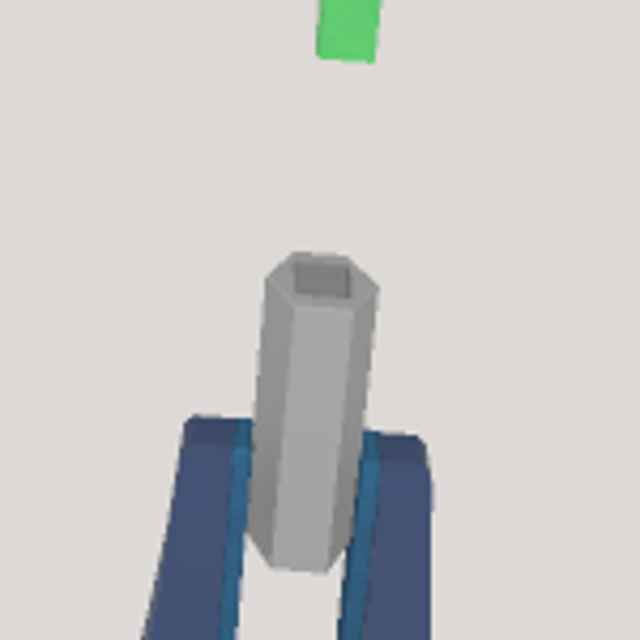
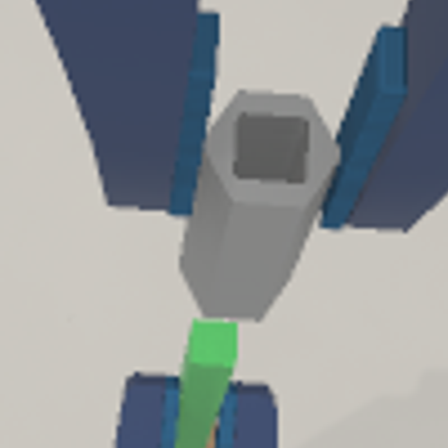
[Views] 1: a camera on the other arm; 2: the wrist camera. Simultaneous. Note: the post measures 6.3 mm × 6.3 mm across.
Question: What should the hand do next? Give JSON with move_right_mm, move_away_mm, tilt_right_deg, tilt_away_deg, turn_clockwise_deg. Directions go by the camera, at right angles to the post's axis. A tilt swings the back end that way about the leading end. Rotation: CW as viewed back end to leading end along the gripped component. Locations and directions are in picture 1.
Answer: {"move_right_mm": 0.0, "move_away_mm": 0.0, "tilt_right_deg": 0, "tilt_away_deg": 0, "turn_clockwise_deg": 0}
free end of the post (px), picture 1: x=344, y=49
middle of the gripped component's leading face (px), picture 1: x=322, y=279
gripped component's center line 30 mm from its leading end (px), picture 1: x=301, y=499
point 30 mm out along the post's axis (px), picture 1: x=321, y=290
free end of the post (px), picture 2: x=213, y=342
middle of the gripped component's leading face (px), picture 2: x=234, y=273
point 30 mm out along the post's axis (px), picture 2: x=235, y=269
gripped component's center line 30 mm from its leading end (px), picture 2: x=265, y=169
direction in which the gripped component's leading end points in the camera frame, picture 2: [0.00, 0.40, 0.92]
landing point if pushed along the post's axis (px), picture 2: x=213, y=342
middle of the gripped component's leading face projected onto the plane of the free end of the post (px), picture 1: x=344, y=49
